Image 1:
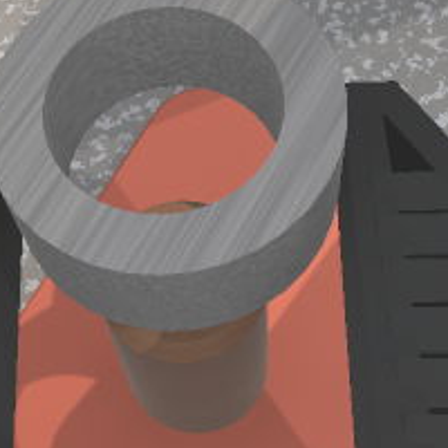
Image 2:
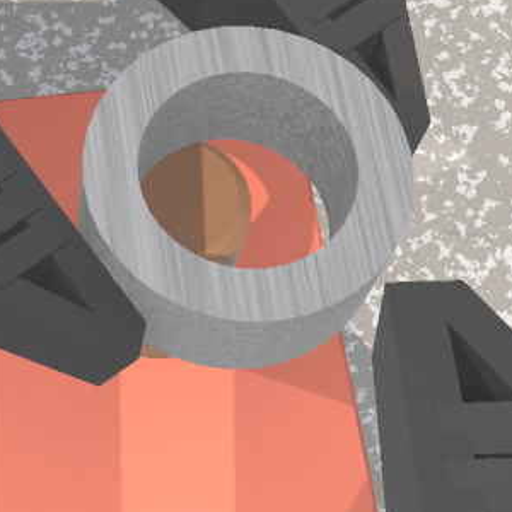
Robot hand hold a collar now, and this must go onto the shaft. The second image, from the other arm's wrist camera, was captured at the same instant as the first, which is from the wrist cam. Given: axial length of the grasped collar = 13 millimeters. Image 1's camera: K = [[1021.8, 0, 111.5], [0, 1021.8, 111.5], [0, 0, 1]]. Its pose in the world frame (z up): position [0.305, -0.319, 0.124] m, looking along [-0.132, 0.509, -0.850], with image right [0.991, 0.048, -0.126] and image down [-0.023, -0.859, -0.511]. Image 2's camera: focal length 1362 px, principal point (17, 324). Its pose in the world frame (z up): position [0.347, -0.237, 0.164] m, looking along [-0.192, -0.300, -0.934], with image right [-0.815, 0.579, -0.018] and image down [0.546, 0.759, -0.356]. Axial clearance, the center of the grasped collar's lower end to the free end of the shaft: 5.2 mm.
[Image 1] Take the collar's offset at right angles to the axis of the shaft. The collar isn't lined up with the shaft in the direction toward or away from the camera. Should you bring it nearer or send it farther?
Nearer
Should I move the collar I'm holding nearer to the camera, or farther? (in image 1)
I should move it nearer.
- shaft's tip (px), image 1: (180, 272)
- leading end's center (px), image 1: (174, 176)
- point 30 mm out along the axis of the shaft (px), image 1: (150, 112)
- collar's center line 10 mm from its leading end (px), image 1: (165, 123)
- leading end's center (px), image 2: (228, 228)
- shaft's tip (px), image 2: (175, 197)
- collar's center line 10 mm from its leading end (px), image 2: (242, 183)
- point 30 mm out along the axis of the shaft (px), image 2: (206, 43)
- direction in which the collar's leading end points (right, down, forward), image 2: [0.01, 0.36, 0.93]
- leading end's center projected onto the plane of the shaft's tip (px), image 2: (222, 248)
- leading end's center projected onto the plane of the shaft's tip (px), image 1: (178, 200)
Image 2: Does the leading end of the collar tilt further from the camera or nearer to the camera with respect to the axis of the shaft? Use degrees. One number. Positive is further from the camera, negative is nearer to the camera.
0
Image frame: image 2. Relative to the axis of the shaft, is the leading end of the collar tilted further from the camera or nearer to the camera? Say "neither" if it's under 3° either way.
neither
